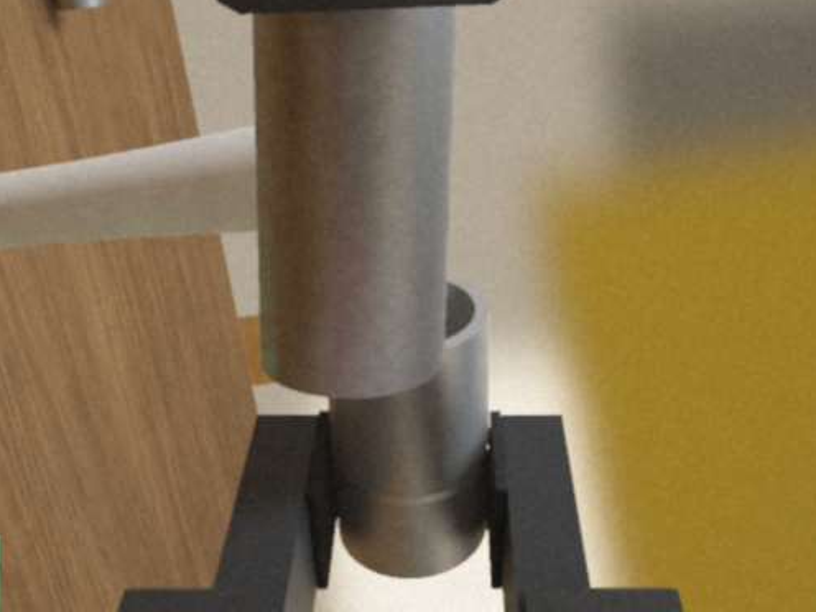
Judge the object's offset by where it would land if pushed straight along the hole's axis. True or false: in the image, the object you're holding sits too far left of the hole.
True

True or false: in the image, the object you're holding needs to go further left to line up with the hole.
False

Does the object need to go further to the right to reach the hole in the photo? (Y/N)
Y

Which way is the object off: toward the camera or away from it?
Toward the camera, 33.5 mm.

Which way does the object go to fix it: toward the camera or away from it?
Away from the camera, 33.5 mm.

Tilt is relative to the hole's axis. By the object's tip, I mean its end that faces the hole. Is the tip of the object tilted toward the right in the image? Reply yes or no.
no

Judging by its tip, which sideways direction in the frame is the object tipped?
Left

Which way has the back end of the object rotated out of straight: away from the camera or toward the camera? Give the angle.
Away from the camera, 9°

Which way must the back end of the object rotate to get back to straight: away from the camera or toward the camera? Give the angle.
Toward the camera, 9°

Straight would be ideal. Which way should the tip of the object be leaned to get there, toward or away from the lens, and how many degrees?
Away from the lens, 9°
